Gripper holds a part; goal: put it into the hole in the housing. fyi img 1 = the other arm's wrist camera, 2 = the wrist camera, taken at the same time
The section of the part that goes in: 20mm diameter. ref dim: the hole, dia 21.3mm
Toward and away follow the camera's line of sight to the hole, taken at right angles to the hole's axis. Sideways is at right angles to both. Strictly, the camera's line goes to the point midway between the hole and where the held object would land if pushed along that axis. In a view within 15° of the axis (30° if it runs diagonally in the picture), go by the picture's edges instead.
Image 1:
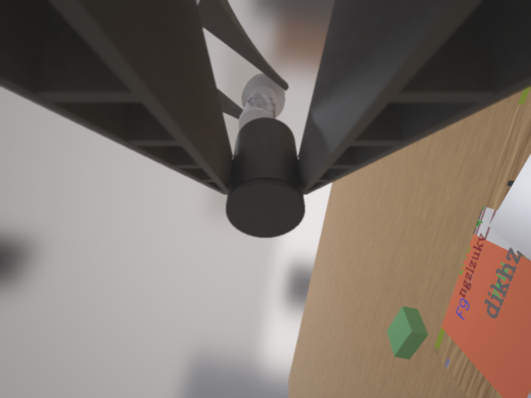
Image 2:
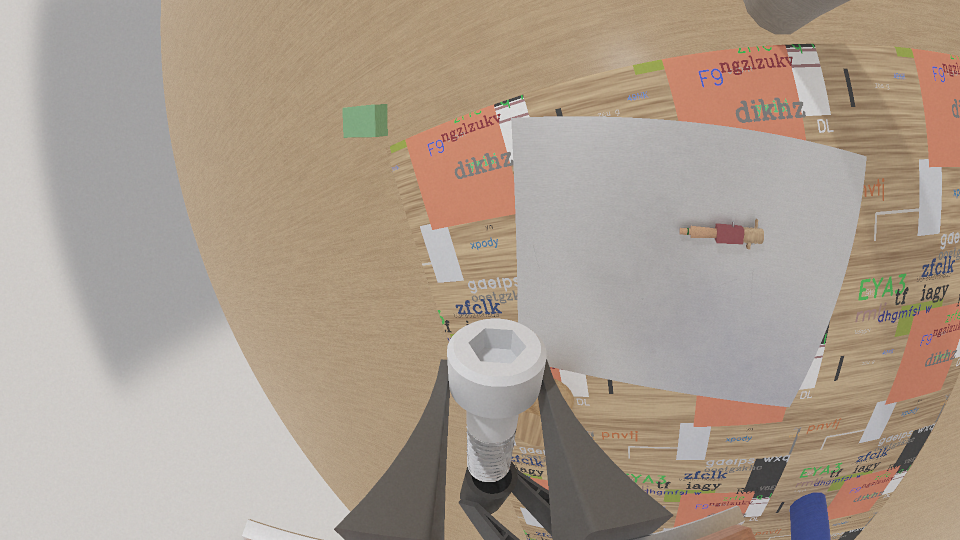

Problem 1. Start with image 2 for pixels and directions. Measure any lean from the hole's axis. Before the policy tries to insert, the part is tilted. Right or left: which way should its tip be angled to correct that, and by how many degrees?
Left, 8.3 degrees

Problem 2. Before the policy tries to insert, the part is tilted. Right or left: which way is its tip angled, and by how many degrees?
Right, 8.3 degrees

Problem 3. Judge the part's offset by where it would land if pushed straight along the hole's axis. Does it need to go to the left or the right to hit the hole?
right

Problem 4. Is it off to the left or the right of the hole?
left

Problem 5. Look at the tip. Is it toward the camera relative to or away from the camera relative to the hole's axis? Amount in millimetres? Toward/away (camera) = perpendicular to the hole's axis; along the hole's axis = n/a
toward, 4 mm

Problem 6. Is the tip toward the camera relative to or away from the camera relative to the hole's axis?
toward

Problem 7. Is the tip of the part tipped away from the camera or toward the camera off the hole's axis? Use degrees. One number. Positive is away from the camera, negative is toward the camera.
-5.5
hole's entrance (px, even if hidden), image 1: [265, 145]
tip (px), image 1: [256, 126]
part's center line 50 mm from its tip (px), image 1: [262, 103]
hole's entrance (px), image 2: [491, 475]
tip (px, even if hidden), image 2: [488, 464]
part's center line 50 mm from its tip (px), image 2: [493, 398]
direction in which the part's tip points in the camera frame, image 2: [-0.02, 0.87, 0.48]
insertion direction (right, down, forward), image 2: [-0.12, 0.79, 0.60]
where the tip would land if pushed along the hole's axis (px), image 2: [482, 479]
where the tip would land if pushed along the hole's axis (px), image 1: [254, 150]
